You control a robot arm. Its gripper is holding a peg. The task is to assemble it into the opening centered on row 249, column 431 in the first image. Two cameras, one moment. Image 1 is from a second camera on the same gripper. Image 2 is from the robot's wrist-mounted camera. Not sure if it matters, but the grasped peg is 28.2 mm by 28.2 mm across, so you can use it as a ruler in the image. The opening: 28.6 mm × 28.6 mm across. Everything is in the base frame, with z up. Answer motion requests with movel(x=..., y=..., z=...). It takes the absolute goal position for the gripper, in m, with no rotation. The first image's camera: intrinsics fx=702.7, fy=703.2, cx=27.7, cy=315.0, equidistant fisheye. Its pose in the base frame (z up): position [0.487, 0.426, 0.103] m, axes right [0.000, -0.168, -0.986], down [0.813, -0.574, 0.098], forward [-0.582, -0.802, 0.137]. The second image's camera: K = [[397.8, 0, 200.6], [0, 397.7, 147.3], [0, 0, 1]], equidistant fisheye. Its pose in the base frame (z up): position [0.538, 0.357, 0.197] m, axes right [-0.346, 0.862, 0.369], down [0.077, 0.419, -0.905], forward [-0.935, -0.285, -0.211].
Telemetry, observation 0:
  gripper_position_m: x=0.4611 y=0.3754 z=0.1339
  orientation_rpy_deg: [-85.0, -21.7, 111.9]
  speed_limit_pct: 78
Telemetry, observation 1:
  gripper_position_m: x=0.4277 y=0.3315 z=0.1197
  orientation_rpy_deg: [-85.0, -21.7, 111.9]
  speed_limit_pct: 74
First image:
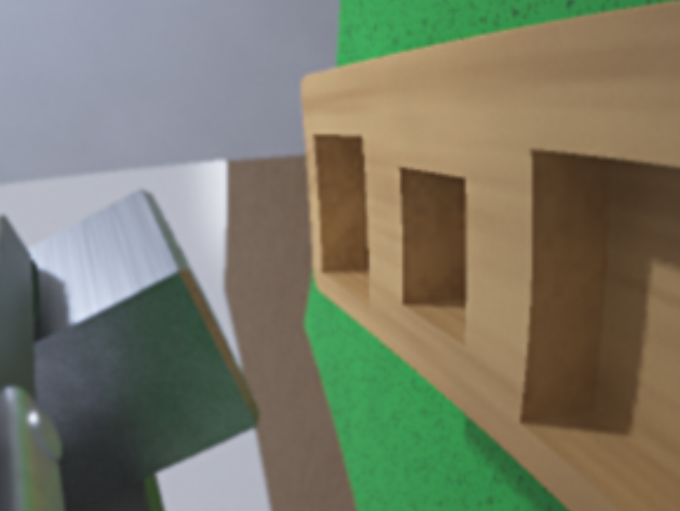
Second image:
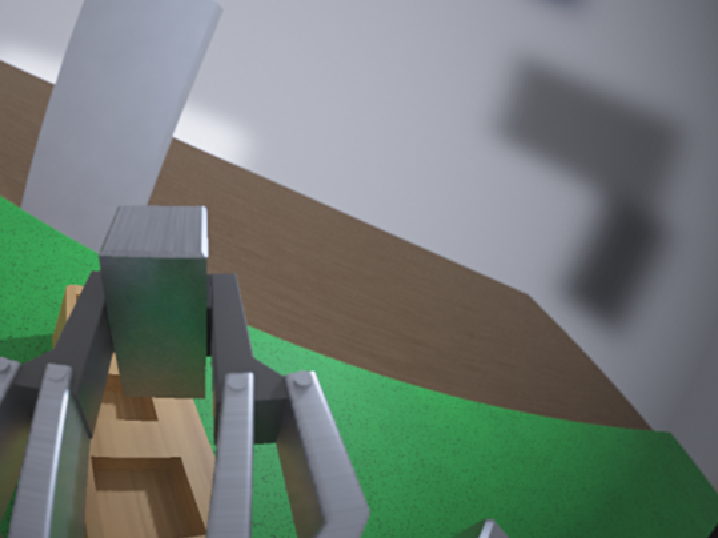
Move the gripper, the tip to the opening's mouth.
movel(x=0.4116, y=0.3175, z=0.0732)

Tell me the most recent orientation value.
[-85.0, -21.7, 111.9]

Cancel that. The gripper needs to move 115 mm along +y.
movel(x=0.4277, y=0.4465, z=0.1197)
